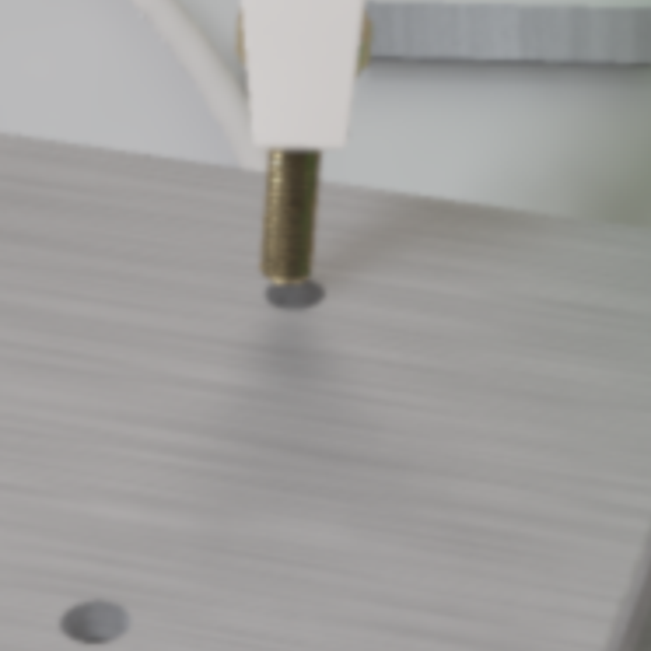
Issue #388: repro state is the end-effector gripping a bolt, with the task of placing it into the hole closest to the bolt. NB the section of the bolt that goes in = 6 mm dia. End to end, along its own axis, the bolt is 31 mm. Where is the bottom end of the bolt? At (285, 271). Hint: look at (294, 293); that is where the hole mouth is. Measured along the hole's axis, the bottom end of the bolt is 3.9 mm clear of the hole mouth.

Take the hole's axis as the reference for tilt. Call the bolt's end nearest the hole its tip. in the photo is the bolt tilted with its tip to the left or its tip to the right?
left

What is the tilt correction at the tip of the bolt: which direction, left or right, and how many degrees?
Right, 5°

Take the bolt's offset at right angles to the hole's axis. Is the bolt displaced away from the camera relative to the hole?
No

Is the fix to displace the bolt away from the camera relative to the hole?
Yes

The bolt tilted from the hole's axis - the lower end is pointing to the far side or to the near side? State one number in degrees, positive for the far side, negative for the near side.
1

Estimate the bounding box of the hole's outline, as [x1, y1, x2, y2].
[264, 278, 325, 309]

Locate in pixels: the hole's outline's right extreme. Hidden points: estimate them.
(325, 293)

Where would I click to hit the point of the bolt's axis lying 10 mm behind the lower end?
(291, 193)

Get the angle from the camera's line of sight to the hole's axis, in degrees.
59

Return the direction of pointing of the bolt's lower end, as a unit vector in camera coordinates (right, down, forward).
[-0.10, 0.82, 0.56]

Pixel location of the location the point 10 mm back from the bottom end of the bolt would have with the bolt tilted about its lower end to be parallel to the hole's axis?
(284, 192)

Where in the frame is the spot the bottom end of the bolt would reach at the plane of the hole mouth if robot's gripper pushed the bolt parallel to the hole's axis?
(286, 301)

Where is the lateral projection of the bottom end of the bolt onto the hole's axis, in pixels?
(294, 263)
